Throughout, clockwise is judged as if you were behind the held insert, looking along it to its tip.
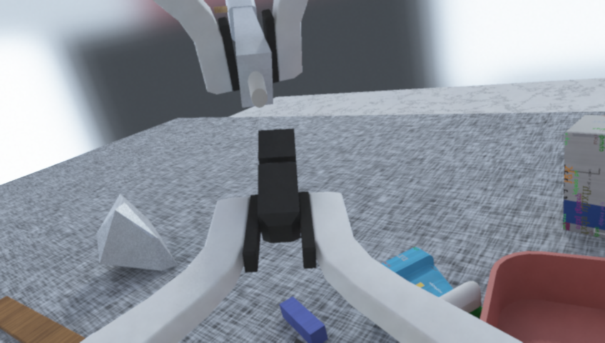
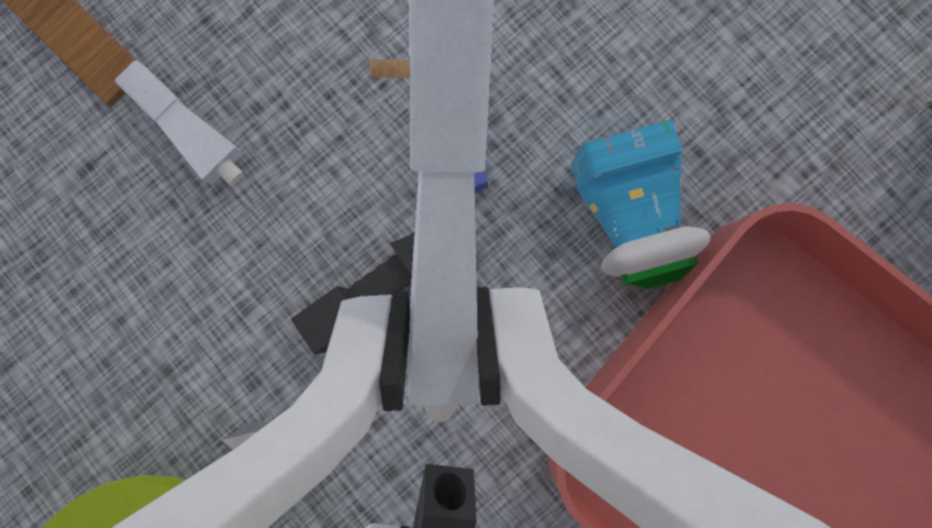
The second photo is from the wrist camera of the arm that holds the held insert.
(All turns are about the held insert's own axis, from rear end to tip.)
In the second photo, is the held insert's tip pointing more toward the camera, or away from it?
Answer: Away

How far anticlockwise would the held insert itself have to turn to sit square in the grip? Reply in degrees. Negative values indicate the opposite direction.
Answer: -3
